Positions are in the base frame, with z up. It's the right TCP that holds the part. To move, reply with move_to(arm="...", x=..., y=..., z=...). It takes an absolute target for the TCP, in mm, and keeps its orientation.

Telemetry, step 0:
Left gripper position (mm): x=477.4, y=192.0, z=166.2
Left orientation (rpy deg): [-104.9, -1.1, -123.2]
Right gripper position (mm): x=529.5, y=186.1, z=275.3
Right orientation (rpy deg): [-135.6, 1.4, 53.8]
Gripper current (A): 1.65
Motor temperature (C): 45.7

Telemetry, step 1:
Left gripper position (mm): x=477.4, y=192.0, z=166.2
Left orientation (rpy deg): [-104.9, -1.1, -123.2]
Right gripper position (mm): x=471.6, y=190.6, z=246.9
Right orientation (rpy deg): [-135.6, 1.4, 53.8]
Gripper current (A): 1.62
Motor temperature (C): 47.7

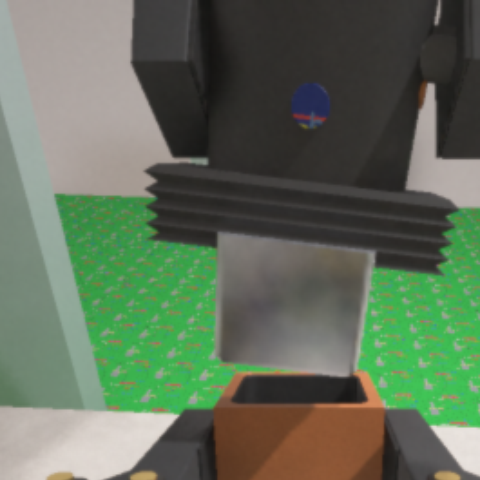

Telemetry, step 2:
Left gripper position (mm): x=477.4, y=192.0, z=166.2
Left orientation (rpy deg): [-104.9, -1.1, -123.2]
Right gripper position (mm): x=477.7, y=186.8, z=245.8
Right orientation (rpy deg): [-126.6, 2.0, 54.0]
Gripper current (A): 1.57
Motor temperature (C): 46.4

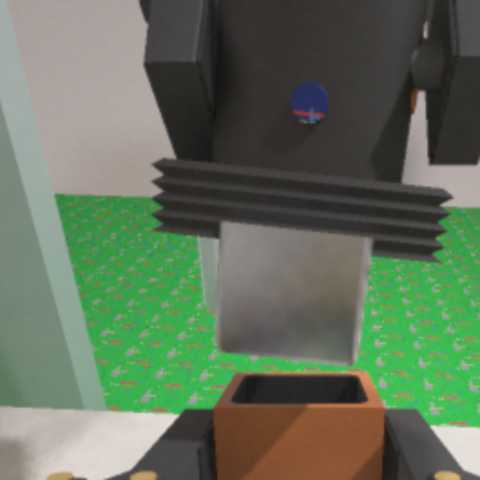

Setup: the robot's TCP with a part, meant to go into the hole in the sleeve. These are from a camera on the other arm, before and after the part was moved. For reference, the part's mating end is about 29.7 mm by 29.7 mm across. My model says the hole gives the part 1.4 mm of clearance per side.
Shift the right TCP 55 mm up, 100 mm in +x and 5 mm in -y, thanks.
move_to(arm="right", x=577.7, y=181.8, z=300.8)
